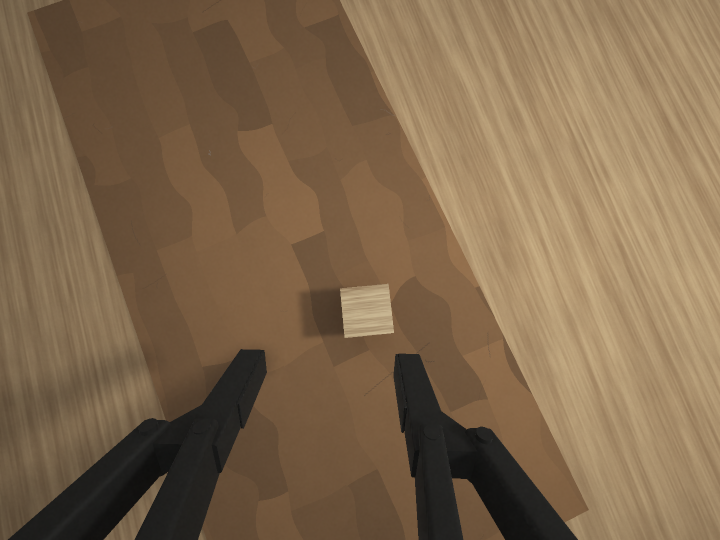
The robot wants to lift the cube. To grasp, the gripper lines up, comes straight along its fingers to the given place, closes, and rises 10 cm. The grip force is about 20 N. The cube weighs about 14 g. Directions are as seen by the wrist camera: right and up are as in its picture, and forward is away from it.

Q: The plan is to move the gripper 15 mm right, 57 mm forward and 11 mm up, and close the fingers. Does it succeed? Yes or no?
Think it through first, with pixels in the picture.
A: Open fingertips: (320, 314) and (408, 316)
Their height above the table: 24 mm
Way in: clear.
The fingers overlap it by 9 mm from their tips.
Width at the pads: 29 mm
Once gripped, the pads press on it about 5° from head-on.
Weight: about 14 g
Center of mass: (366, 310)
The pads can hold that.
Answer: Yes

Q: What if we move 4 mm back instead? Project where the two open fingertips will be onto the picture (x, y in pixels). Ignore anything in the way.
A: (262, 364) and (395, 367)

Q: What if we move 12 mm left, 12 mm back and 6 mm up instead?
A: (223, 354) and (365, 358)

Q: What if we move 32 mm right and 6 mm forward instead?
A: (344, 357) and (466, 360)

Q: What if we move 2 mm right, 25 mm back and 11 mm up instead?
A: (250, 350) and (409, 354)

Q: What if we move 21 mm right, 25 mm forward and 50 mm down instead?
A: (323, 447) and (429, 449)

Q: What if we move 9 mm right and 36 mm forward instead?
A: (303, 340) and (403, 343)

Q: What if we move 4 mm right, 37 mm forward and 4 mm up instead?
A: (294, 332) and (393, 335)

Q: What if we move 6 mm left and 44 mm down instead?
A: (250, 468) and (378, 471)
